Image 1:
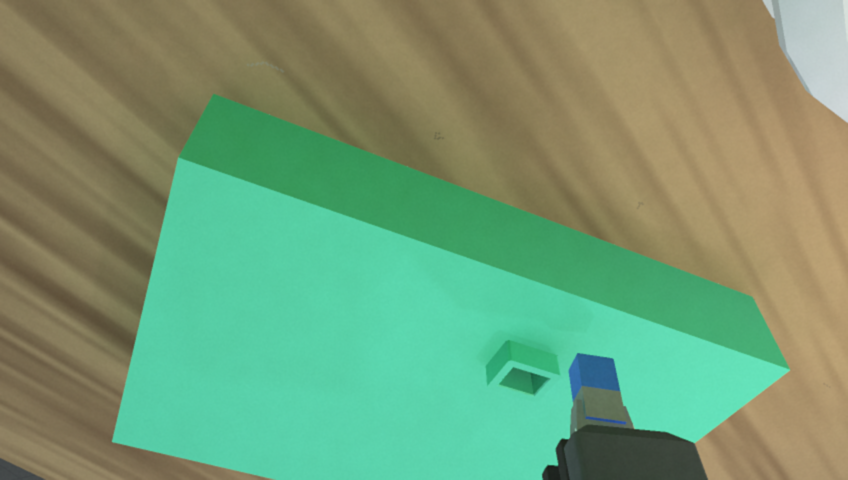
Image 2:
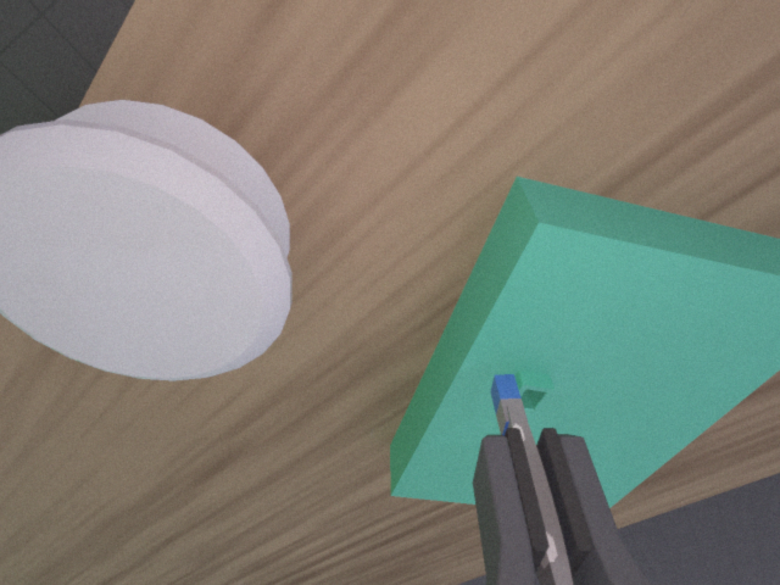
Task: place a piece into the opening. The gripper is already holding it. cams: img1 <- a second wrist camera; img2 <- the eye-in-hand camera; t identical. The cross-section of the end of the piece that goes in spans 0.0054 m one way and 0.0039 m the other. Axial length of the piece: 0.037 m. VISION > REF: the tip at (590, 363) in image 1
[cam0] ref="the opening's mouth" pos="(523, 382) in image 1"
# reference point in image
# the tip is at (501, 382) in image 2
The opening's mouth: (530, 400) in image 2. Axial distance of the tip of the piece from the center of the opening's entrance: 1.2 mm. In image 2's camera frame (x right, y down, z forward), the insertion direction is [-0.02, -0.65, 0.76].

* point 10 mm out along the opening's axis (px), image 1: (530, 440)
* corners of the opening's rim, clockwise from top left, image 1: (513, 367), (549, 378), (533, 395), (498, 385)
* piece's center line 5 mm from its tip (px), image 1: (595, 392)
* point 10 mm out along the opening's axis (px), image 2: (542, 442)
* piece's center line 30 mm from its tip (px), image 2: (545, 543)
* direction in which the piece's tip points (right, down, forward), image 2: [-0.05, -0.68, 0.73]
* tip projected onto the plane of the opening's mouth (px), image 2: (500, 377)
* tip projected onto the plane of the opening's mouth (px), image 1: (589, 356)
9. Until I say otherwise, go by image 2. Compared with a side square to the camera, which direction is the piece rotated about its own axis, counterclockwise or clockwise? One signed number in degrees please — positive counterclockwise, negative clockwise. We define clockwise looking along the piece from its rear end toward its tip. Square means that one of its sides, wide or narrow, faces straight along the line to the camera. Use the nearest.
-18
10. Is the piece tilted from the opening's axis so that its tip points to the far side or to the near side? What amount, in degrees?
near side, 2 deg
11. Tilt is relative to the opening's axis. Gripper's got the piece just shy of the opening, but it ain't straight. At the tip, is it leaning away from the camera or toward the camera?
Toward
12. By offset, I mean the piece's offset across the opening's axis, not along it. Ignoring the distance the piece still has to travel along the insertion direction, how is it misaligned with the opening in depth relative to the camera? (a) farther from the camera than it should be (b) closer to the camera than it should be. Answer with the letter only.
b
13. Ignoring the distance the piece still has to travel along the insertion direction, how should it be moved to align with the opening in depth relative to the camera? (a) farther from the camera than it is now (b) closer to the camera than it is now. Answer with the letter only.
a
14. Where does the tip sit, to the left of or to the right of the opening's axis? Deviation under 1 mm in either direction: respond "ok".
left
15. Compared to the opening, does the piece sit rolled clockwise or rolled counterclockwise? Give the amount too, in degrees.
counterclockwise, 14 deg
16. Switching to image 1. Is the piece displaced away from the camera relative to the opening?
No
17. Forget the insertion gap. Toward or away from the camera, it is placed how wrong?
Too much toward the camera
